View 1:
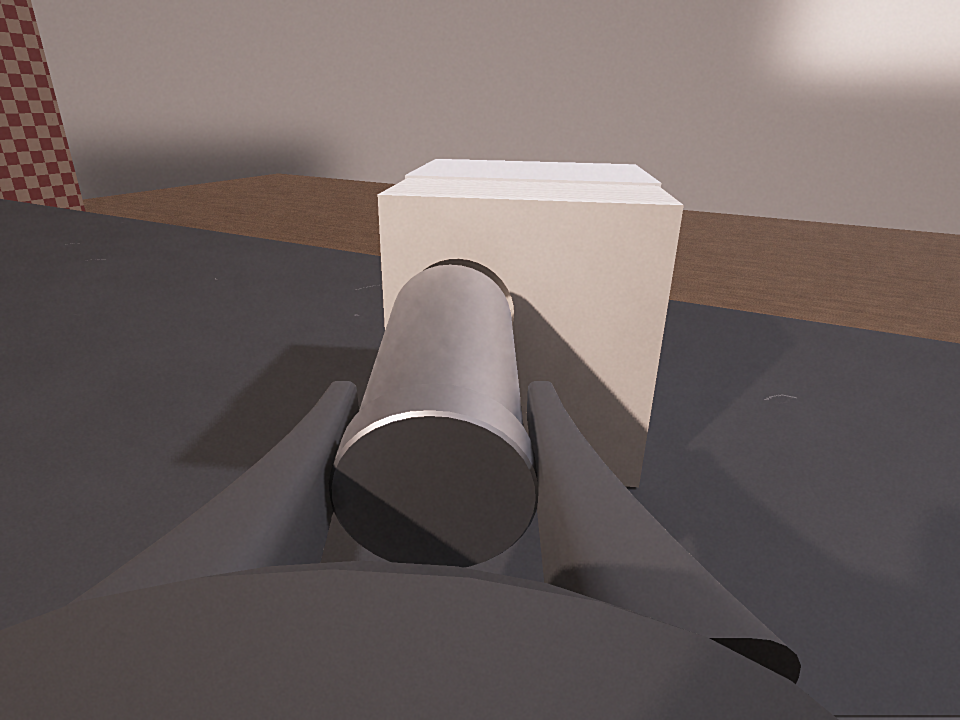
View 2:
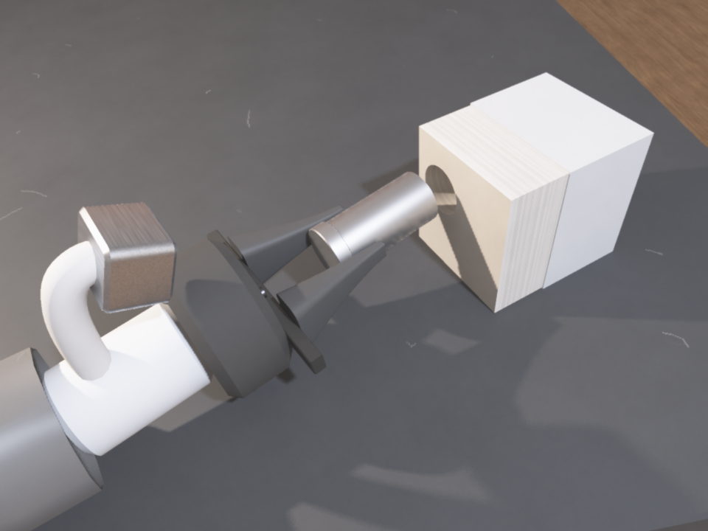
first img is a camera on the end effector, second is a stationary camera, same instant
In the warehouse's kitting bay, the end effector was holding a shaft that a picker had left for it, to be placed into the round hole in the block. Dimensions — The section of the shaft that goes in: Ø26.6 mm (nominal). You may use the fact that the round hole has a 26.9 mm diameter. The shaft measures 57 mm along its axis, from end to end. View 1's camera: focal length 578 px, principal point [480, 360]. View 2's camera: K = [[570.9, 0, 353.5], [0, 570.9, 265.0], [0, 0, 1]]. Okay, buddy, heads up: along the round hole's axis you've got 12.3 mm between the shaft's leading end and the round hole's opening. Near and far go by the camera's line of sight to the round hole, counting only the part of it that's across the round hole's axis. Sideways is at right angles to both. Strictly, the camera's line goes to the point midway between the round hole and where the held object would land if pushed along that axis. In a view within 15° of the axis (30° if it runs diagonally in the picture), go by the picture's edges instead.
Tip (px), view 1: [451, 321]
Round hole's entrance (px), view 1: [458, 312]
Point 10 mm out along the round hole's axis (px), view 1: [452, 327]
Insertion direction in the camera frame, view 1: [0.10, -0.41, 0.91]
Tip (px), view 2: [419, 195]
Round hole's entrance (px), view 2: [440, 190]
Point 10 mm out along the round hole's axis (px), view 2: [423, 197]
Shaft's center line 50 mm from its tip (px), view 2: [337, 248]
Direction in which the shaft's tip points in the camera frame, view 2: [0.80, -0.53, 0.29]
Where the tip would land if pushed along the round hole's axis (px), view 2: [440, 186]
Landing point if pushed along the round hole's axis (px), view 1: [459, 303]

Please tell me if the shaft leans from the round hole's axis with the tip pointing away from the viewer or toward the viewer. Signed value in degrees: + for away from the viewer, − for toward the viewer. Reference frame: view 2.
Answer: +0.8

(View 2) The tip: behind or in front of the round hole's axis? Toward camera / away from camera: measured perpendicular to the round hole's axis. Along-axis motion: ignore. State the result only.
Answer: In front

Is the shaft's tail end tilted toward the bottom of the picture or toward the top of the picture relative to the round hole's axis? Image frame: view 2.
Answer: Down

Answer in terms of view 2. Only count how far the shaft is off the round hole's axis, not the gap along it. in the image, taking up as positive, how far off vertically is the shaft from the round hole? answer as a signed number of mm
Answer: +2 mm

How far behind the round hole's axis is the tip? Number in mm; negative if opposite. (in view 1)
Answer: -2

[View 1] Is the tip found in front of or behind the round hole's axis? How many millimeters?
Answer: In front, 2 mm
